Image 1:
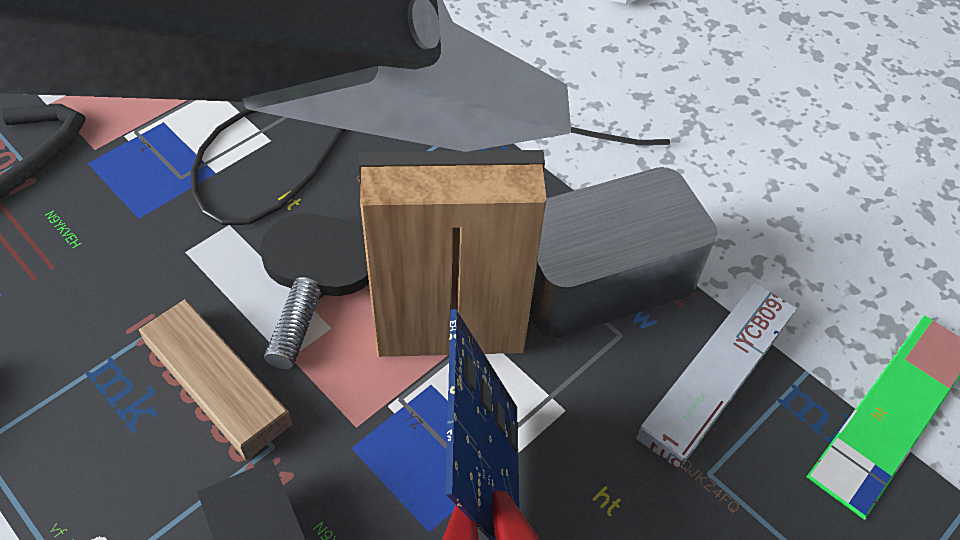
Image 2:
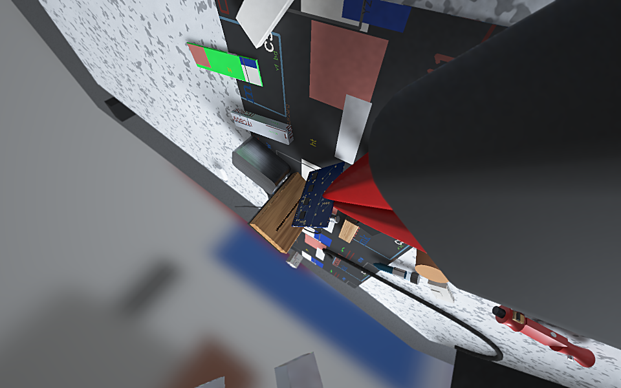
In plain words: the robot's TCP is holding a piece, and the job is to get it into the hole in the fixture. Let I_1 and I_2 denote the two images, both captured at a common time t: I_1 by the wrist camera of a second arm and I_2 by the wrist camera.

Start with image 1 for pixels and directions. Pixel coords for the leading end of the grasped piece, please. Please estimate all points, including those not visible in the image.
(487, 362)
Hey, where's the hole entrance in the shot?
(455, 293)
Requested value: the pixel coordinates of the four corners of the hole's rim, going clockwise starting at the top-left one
(452, 229), (460, 229), (456, 345), (450, 345)
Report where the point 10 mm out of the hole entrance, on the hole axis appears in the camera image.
(456, 322)
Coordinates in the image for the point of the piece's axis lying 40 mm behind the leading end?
(486, 499)
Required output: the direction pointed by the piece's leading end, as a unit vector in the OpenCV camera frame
[0.01, -0.83, 0.55]
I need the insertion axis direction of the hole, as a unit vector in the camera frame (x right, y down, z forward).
[-0.05, -0.81, 0.58]
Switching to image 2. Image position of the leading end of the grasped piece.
(301, 197)
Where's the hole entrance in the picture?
(293, 208)
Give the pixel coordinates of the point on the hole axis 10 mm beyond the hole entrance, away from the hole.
(298, 207)
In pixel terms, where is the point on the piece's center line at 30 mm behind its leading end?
(321, 194)
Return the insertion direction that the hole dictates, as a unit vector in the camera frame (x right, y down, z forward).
[-0.58, 0.12, 0.81]
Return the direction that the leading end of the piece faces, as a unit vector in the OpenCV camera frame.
[-0.63, 0.10, 0.77]
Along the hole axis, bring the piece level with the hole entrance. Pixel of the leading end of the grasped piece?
(291, 199)
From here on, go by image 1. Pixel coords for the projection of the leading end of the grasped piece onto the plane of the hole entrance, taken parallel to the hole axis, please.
(483, 302)
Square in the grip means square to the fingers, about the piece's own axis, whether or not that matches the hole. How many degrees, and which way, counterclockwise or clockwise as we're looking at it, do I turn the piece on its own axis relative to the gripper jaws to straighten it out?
19.2 degrees clockwise
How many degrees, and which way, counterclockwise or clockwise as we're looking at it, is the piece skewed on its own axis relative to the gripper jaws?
19.2 degrees counterclockwise
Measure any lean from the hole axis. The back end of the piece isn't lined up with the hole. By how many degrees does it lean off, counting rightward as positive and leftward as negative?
-3.3°
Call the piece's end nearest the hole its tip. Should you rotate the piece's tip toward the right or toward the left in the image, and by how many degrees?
Toward the left, 3.3°
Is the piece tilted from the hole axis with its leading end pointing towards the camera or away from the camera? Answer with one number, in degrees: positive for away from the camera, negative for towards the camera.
-1.8
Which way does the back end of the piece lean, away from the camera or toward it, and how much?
Away from the camera, 1.8 degrees.
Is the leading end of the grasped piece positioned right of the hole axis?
yes
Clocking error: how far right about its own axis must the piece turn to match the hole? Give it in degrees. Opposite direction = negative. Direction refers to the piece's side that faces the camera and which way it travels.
19.0
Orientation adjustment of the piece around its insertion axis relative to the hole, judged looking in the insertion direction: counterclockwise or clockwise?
clockwise
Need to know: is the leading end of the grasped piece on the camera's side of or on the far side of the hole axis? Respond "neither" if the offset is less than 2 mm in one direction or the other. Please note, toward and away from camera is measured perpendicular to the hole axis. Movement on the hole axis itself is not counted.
far side
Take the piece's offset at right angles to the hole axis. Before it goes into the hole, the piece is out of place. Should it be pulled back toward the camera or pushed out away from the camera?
Pulled back
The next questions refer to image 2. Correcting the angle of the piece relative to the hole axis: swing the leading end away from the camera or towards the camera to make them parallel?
away
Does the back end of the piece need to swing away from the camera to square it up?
No
